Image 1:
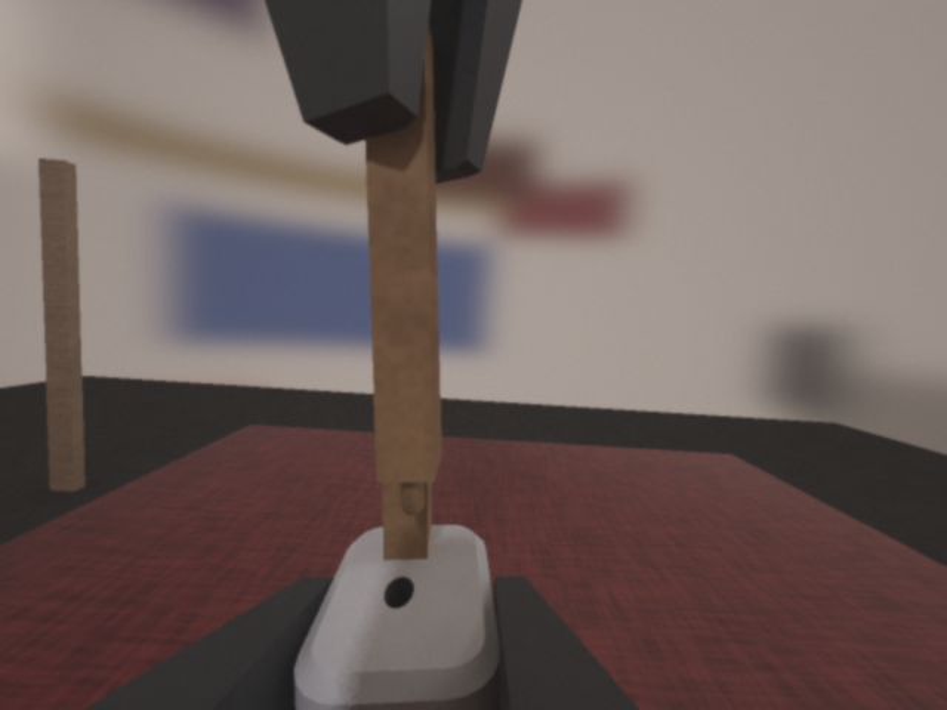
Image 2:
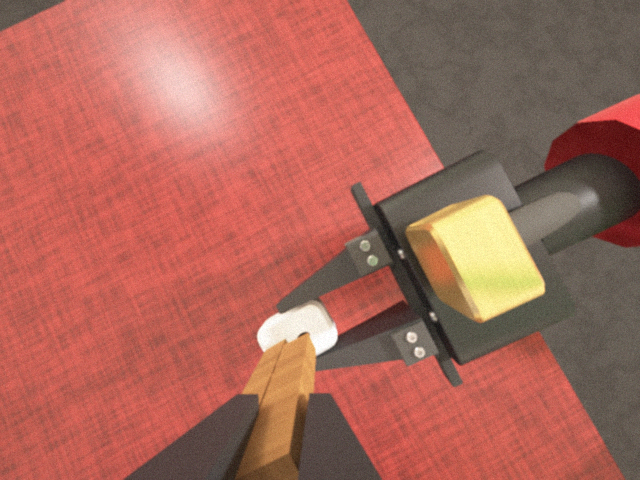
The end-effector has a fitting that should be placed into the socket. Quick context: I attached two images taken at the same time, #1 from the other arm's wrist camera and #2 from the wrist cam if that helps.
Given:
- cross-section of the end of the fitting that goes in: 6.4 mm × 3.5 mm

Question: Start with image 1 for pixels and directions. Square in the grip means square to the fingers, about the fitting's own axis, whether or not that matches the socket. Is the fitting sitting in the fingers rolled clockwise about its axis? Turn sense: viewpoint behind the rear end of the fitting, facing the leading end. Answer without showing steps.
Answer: no

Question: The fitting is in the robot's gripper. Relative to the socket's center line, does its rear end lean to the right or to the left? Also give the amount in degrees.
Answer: left, 1 degree

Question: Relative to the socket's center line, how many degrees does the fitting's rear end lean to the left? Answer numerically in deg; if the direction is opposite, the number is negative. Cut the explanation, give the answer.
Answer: +1

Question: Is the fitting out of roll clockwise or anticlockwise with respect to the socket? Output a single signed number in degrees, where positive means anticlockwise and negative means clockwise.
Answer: -3

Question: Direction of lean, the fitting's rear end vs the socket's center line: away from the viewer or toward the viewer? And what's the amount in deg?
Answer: away, 1 degree

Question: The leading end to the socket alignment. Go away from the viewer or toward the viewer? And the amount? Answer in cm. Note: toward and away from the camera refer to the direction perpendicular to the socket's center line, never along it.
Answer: away, 0.18 cm
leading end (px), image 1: (413, 506)
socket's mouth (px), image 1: (399, 591)
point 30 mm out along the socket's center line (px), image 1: (397, 416)
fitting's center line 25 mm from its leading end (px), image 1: (409, 352)
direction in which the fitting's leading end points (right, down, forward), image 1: [0.02, 1.00, 0.07]
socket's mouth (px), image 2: (303, 337)
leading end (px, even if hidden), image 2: (301, 341)
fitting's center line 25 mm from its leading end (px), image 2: (295, 365)
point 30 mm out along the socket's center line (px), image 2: (298, 360)
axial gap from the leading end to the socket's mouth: 1.55 cm
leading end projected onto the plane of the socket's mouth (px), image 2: (303, 331)
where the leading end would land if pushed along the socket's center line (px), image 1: (414, 597)
